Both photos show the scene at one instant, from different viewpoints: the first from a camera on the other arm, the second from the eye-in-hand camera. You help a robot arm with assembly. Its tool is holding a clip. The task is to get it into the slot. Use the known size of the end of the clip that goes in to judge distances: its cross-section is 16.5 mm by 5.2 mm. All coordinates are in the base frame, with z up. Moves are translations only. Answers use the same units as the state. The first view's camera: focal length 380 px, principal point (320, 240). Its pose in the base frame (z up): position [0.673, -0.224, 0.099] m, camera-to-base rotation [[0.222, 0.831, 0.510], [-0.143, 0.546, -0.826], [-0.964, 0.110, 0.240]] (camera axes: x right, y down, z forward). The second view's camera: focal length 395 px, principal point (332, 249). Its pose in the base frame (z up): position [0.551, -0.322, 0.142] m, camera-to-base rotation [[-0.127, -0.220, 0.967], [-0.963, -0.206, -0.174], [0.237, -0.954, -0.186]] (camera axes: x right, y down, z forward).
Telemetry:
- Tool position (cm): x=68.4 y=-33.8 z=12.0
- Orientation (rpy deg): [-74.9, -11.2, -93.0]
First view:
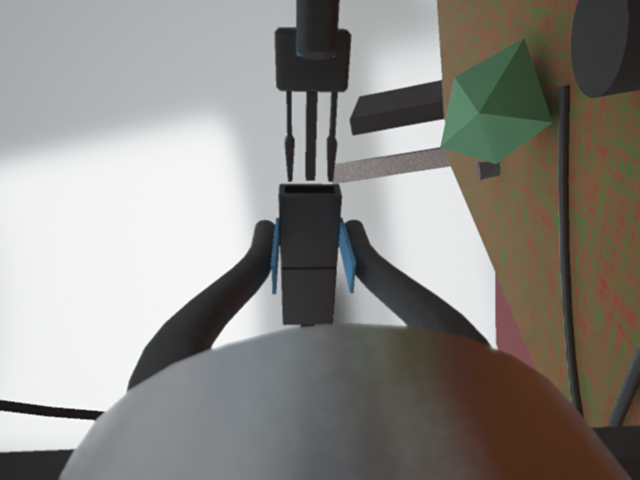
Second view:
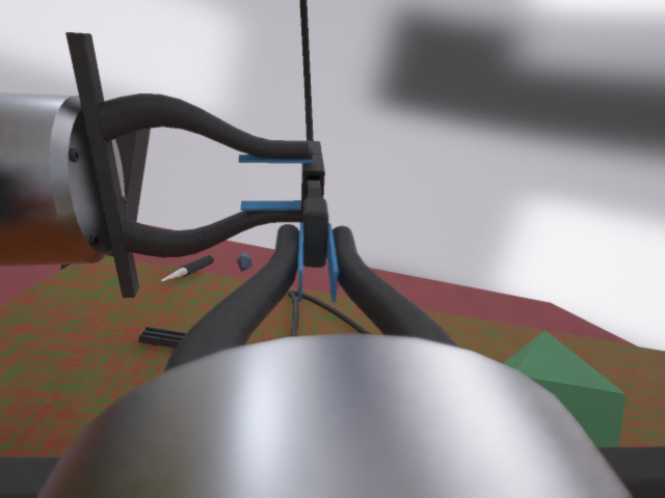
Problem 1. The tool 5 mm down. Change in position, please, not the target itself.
x=0.0 y=0.0 z=-0.5
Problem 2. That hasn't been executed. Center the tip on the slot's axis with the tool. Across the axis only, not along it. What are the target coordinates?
x=68.4 y=-33.8 z=12.0
